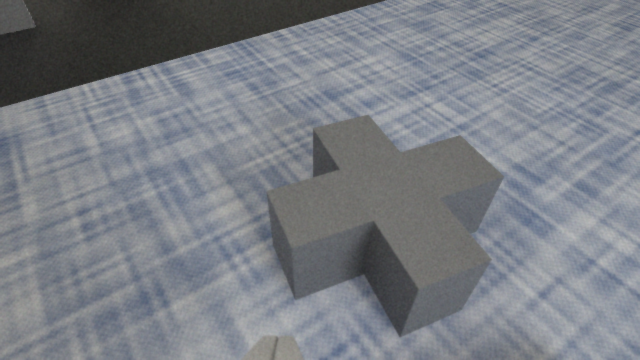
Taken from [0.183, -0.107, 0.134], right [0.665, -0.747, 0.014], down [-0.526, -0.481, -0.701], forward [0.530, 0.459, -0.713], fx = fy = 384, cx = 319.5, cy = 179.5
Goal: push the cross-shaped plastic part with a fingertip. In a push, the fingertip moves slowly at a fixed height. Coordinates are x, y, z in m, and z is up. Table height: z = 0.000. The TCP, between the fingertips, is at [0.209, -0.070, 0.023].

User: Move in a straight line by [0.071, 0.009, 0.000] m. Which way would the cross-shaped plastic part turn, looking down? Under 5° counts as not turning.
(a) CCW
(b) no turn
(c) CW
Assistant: b

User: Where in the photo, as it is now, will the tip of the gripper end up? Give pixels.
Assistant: [393, 191]
